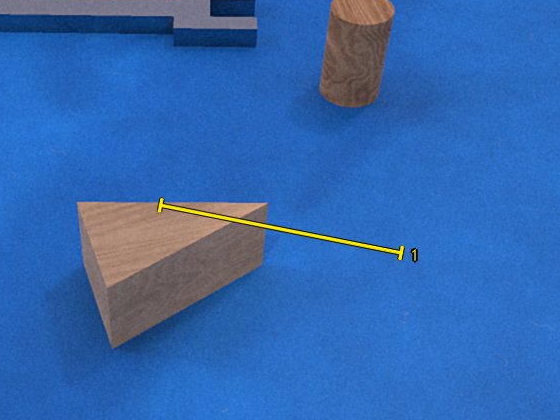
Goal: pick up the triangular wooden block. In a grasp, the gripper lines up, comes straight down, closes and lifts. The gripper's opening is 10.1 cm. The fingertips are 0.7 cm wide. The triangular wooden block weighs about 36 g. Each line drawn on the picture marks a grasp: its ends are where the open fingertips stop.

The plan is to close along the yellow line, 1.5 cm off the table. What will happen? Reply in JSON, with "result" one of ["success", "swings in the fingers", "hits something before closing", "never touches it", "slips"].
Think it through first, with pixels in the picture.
Open fingertips: (160, 205) and (401, 252)
Way in: clear.
Between the pads: nothing. They close 0.5 cm to the side of it.
Answer: {"result": "never touches it"}
